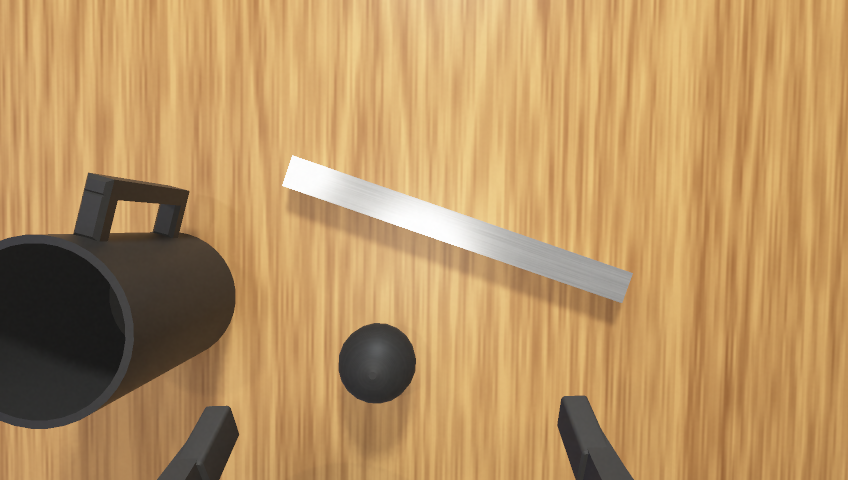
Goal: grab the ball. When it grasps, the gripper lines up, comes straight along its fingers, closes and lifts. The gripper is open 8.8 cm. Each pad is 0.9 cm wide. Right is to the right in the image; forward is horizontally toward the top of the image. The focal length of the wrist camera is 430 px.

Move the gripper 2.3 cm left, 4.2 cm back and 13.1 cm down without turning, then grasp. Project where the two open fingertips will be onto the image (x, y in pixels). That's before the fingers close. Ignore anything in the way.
(297, 389) and (448, 384)

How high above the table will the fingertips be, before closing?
2.0 cm

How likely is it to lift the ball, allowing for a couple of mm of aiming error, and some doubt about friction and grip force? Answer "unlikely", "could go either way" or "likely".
could go either way
